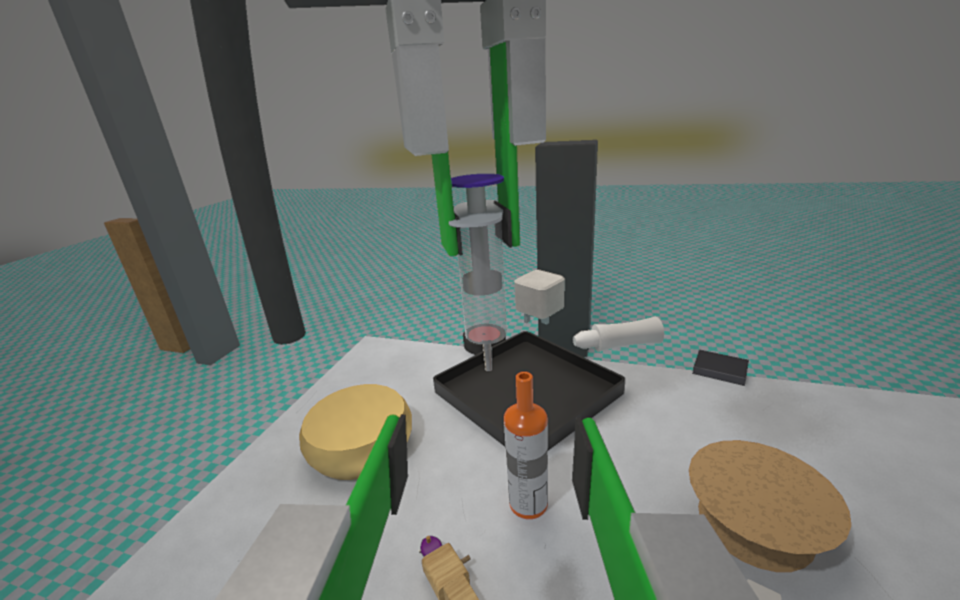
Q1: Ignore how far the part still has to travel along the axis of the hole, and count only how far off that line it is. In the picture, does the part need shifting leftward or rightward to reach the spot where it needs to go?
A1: It needs shifting rightward.
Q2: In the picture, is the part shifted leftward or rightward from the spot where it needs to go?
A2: It's shifted leftward.
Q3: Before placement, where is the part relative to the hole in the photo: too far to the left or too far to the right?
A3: It's too far to the left.
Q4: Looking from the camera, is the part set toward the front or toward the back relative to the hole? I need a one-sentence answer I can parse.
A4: It is set toward the back.
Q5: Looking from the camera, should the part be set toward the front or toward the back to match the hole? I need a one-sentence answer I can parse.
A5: It should be set toward the front.
